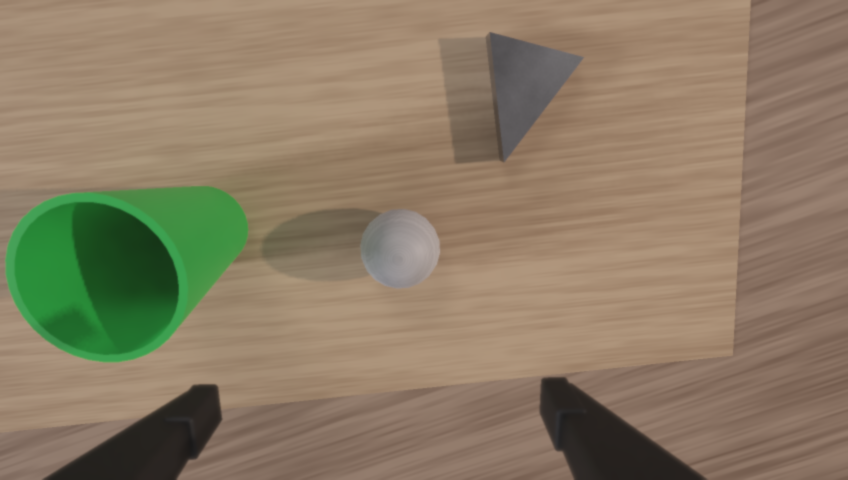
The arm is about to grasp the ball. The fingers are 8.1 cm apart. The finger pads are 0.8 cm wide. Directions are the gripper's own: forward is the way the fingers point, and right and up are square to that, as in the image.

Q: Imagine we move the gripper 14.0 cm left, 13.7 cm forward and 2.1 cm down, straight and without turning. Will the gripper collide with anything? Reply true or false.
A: true

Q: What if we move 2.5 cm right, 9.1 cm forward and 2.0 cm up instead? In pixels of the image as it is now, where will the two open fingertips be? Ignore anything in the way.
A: (357, 240) and (546, 237)

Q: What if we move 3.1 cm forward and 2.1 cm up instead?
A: (252, 283) and (517, 279)

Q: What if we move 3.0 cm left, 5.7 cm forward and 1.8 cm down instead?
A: (206, 361) and (422, 357)

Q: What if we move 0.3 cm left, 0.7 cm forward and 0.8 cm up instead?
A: (219, 359) and (524, 353)

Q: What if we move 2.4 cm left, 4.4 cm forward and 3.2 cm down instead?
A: (212, 413) and (438, 408)

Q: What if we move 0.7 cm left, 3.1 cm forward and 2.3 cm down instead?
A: (245, 411) and (493, 406)
